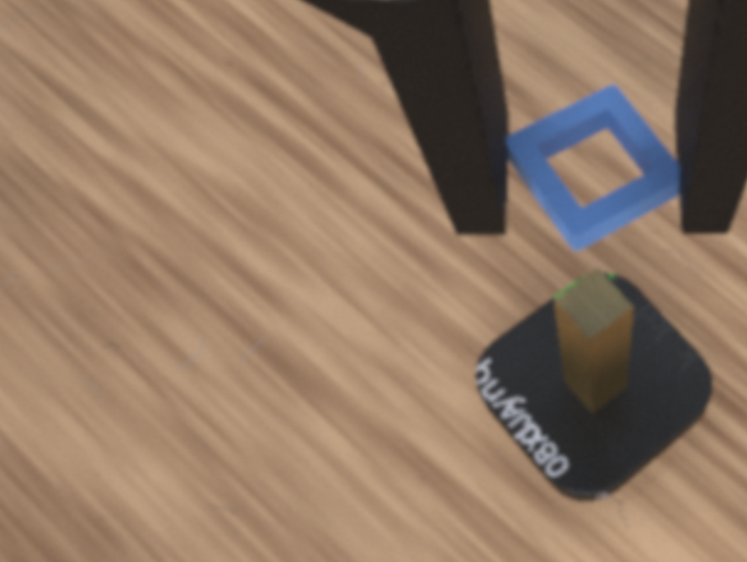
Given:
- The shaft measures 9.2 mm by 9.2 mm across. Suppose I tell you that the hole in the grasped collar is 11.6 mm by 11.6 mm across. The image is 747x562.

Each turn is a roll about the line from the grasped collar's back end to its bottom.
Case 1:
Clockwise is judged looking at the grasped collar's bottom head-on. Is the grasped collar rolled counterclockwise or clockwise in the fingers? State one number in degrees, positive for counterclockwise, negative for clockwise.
-32
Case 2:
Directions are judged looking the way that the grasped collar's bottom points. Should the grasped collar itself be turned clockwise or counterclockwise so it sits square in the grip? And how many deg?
clockwise, 32°
